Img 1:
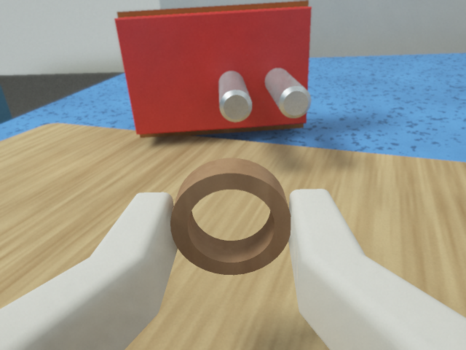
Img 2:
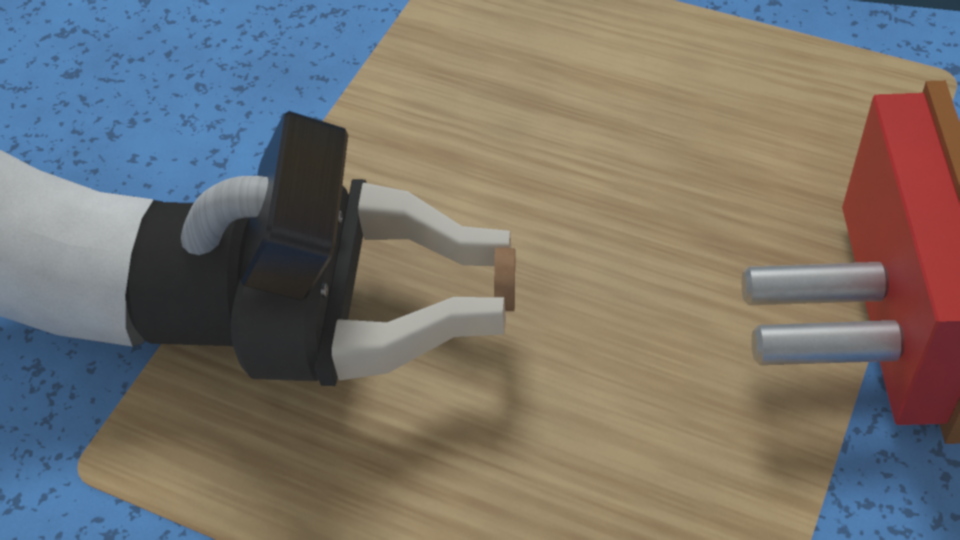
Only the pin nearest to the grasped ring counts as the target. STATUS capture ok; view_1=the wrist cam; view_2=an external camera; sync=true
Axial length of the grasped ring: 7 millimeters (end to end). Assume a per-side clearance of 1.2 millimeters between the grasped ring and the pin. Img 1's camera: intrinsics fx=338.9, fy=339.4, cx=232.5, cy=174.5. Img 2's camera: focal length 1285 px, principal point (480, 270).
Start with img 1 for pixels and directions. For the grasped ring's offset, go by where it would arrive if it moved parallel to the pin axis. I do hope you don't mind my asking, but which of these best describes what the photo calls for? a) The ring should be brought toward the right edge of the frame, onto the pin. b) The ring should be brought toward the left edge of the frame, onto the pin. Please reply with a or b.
a
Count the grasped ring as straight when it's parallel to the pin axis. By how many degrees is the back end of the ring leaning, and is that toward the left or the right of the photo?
2°, toward the left.
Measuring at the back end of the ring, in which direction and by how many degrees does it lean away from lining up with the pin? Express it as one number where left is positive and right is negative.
+2°
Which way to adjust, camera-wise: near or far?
Far.
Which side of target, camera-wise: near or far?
Near.
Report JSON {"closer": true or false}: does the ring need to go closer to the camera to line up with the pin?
{"closer": false}
